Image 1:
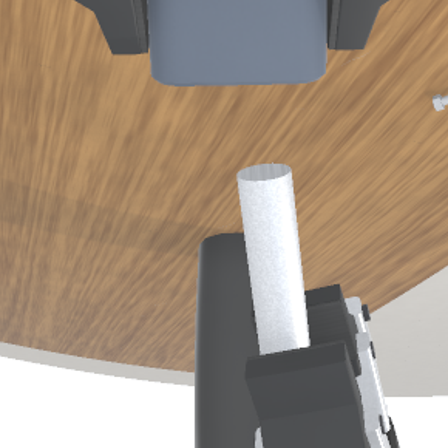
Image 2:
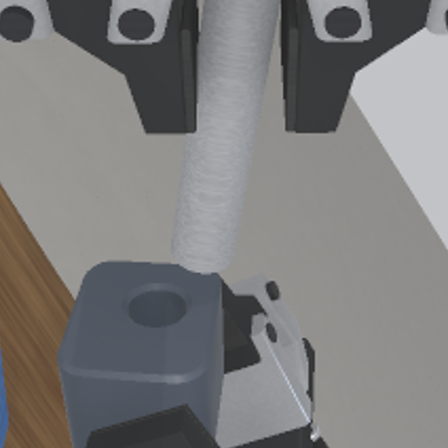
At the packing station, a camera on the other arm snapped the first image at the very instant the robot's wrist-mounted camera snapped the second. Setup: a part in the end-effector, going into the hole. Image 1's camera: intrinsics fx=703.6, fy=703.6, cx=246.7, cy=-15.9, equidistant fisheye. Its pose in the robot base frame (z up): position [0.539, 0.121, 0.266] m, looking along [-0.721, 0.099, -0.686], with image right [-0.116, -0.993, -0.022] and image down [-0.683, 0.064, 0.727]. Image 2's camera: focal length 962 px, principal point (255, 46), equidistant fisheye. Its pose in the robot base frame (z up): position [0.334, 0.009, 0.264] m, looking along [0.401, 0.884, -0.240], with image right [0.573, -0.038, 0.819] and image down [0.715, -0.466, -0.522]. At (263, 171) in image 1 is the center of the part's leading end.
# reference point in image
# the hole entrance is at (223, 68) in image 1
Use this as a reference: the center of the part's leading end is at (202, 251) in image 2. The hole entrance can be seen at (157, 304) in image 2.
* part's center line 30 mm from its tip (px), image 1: (279, 304)
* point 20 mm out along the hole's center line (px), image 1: (225, 157)
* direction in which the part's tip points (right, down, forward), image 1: [-0.12, -0.99, -0.05]
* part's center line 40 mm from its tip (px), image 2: (234, 48)
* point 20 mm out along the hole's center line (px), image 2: (150, 216)
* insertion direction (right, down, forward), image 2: [0.00, 0.91, 0.41]
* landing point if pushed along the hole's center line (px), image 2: (205, 333)
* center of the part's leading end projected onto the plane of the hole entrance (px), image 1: (263, 84)
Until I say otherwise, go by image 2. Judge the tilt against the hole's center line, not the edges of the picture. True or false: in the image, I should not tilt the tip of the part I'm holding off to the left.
True
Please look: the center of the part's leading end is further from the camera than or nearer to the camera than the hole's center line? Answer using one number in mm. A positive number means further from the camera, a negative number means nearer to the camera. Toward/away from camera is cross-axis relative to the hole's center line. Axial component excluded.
-9.1
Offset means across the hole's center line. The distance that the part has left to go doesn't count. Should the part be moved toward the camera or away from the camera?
away from the camera
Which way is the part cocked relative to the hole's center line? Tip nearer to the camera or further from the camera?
further
